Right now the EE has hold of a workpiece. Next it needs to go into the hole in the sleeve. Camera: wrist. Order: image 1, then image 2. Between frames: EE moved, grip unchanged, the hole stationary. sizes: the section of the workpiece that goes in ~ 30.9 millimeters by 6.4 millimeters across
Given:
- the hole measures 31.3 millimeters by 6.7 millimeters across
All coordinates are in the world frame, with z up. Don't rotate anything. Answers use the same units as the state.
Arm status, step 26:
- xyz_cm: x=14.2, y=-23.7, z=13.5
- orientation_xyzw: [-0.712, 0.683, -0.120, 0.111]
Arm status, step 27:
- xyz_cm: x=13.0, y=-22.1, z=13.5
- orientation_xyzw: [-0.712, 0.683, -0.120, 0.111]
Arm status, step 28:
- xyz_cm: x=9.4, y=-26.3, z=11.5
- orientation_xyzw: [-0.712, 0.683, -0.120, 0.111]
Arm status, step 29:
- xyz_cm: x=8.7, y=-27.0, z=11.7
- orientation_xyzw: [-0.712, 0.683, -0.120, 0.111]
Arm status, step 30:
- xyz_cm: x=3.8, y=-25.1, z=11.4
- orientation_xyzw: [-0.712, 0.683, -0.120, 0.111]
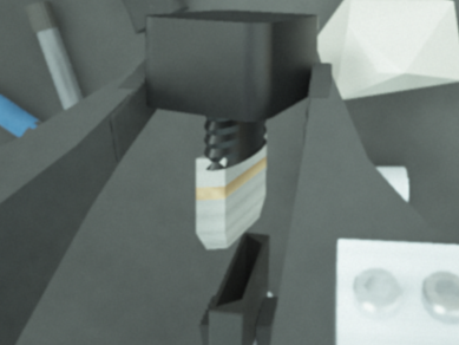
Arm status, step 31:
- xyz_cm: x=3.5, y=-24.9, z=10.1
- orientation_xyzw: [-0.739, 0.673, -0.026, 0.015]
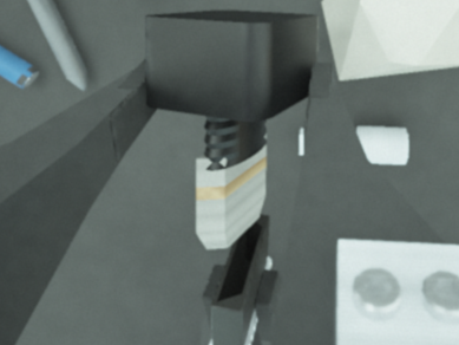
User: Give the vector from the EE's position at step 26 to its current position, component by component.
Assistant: x=-10.7, y=-1.2, z=-3.4

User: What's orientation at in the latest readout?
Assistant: [-0.739, 0.673, -0.026, 0.015]
